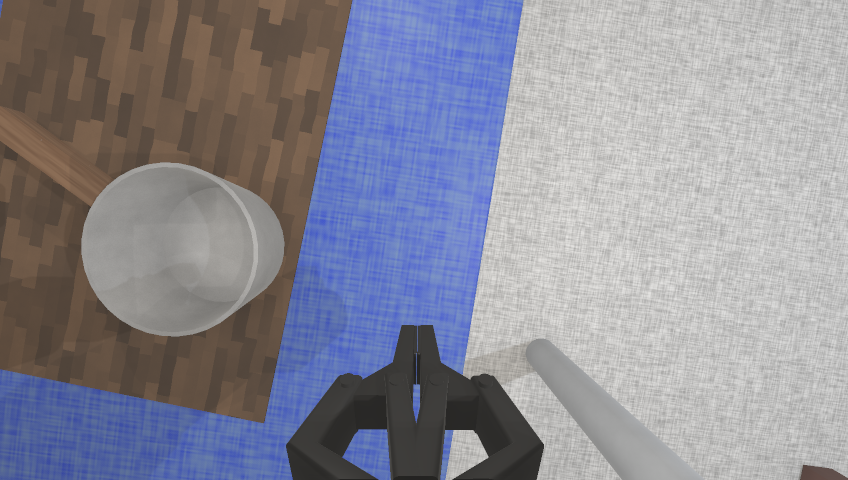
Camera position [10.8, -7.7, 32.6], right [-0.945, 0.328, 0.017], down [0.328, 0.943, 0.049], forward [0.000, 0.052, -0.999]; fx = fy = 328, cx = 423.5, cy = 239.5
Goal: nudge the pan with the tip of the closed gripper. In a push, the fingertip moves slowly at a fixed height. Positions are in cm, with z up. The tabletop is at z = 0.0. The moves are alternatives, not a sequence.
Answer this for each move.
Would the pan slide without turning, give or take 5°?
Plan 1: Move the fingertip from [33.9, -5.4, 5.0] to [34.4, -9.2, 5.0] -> No.
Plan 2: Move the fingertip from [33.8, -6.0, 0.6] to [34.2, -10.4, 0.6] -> No.
